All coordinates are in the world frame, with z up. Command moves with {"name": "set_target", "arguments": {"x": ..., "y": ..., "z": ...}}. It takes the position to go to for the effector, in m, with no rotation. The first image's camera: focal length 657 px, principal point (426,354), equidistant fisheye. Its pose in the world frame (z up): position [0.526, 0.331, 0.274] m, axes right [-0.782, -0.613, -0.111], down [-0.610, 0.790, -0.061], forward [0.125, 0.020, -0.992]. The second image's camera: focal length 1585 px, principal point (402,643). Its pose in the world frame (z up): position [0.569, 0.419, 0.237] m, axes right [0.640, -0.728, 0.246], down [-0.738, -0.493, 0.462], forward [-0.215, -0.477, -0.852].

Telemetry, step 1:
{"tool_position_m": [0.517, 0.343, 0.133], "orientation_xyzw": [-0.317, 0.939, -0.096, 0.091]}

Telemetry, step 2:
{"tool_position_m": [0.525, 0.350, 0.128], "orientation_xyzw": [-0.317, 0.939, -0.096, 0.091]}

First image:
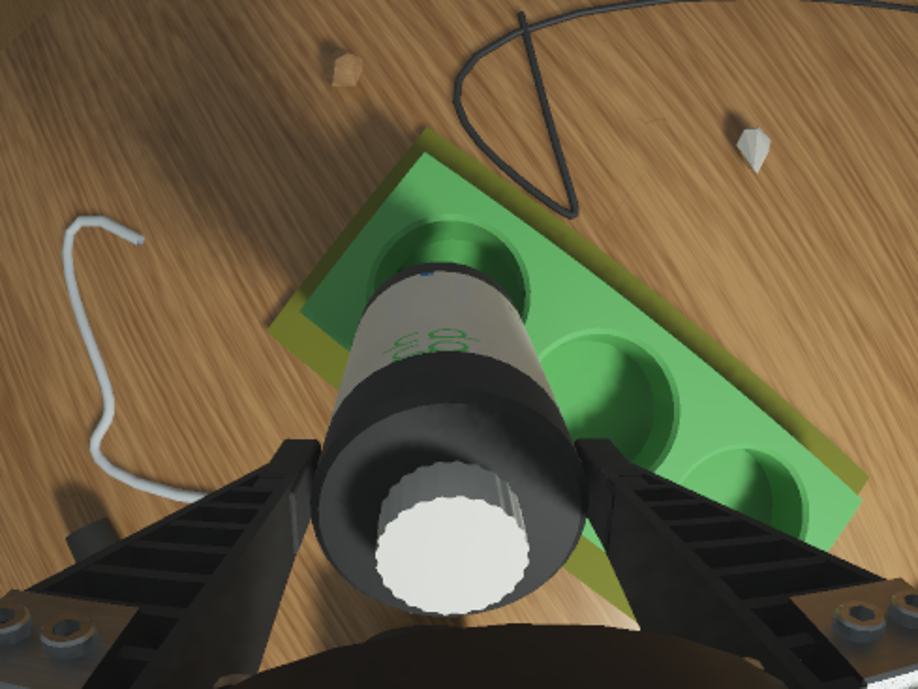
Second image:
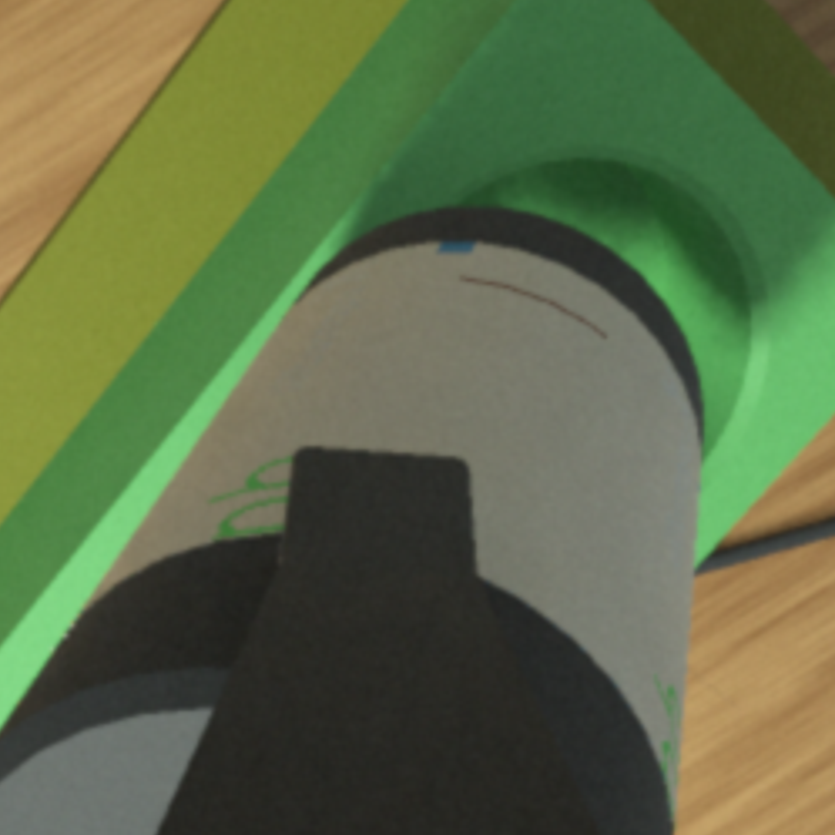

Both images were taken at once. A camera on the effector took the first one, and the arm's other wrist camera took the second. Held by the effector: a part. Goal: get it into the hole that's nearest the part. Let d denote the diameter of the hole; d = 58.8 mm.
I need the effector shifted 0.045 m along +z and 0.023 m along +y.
{"name": "set_target", "arguments": {"x": 0.525, "y": 0.373, "z": 0.173}}
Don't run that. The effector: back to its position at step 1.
{"name": "set_target", "arguments": {"x": 0.517, "y": 0.343, "z": 0.133}}
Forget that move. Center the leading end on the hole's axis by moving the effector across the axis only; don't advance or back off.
{"name": "set_target", "arguments": {"x": 0.536, "y": 0.334, "z": 0.128}}
